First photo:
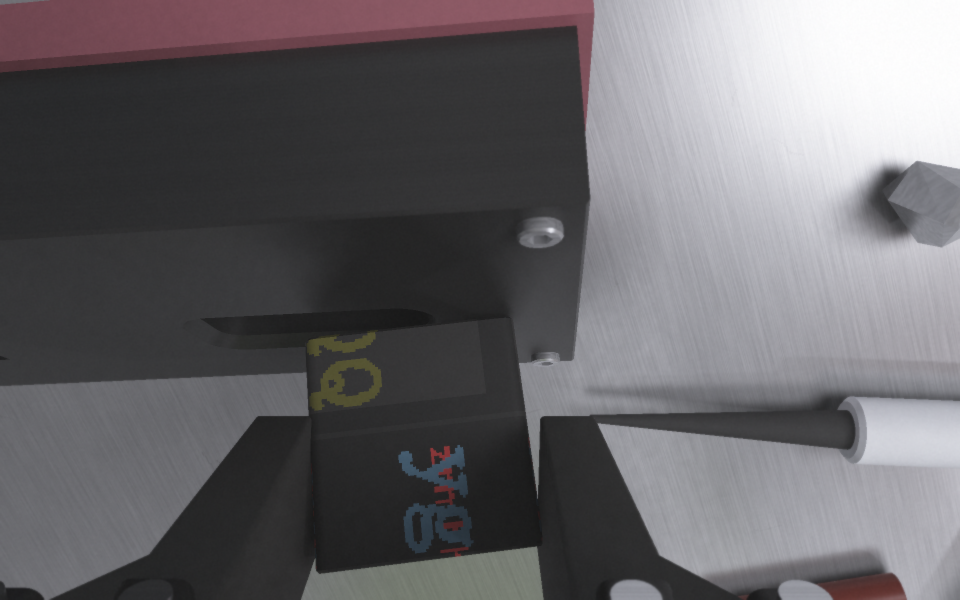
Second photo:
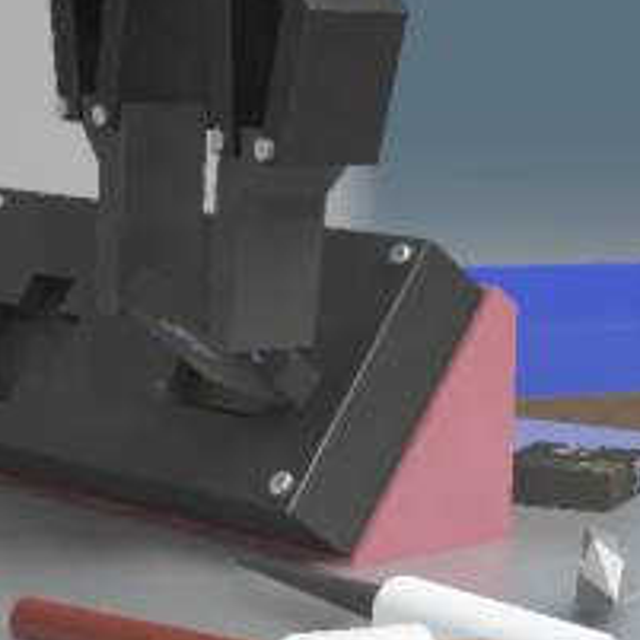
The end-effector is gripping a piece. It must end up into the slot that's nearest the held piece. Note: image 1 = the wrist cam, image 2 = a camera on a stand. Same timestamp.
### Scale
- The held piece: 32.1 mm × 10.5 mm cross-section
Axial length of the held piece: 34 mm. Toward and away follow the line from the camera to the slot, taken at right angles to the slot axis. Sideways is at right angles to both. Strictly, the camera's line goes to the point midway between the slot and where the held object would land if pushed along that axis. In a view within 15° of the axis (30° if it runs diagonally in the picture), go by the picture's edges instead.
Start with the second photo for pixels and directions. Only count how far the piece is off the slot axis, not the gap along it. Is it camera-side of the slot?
Yes.
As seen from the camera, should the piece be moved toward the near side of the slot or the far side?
far
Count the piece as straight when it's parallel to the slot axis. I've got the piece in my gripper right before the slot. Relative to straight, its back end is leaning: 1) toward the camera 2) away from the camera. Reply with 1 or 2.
1
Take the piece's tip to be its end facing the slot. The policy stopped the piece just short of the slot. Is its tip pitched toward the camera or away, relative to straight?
Its tip is pitched away from the camera.
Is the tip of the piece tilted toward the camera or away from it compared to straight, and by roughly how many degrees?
Away from the camera, 5°
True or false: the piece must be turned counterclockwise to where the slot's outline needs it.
True
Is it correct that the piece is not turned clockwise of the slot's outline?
No
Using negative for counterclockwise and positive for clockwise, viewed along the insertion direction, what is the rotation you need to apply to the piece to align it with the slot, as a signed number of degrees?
-6°
